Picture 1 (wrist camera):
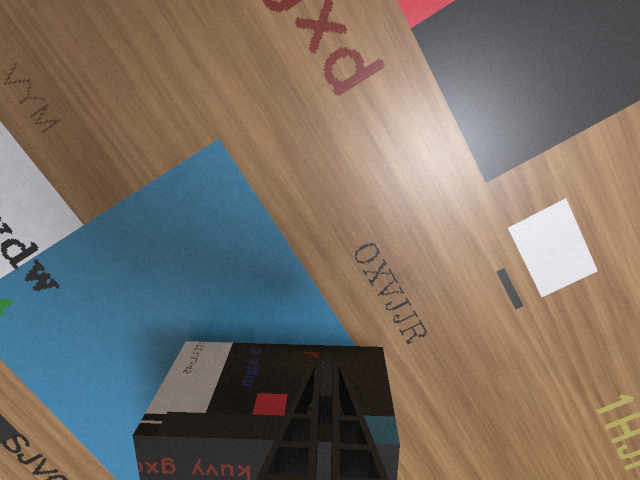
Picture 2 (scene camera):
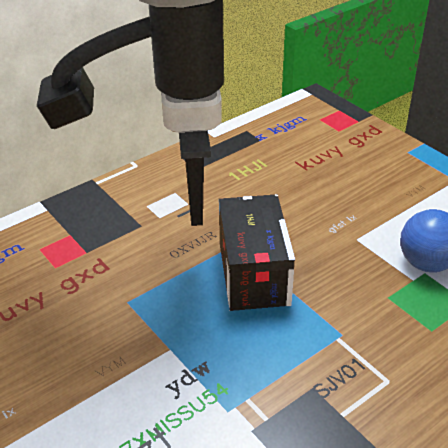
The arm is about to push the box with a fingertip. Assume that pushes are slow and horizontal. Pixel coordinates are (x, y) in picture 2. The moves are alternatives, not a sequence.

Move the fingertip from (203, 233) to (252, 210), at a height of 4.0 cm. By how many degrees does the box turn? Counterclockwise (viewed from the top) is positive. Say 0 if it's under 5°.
-34

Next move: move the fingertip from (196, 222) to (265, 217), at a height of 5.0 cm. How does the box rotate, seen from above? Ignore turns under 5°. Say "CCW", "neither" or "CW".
CW

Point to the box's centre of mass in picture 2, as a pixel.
(254, 251)

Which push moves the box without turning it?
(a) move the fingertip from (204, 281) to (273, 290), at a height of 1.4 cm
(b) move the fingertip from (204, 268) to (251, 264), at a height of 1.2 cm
(b)

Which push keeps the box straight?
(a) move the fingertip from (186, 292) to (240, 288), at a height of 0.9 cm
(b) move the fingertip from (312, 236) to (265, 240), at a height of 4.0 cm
(b)

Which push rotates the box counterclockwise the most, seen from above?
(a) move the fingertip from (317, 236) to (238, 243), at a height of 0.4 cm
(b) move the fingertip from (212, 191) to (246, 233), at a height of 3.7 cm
(a)

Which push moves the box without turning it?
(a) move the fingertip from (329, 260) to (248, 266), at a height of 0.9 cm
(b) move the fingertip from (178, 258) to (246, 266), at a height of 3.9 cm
(a)
